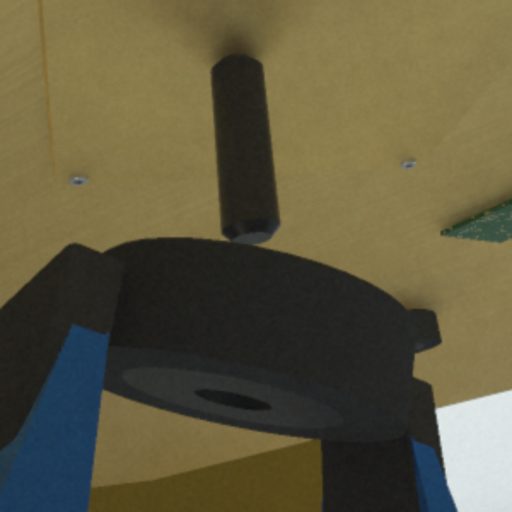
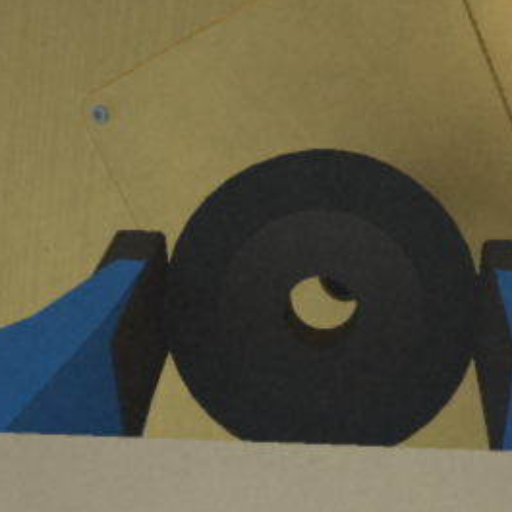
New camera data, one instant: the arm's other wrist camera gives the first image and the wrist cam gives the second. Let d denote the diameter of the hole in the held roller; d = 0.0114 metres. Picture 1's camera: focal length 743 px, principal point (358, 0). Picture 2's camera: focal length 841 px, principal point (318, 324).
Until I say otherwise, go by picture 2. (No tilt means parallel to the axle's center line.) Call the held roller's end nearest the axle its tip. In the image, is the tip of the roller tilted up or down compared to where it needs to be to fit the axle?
down
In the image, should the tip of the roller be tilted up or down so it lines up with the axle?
up
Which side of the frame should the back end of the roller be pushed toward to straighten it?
Left
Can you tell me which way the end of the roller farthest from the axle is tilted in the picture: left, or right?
Right
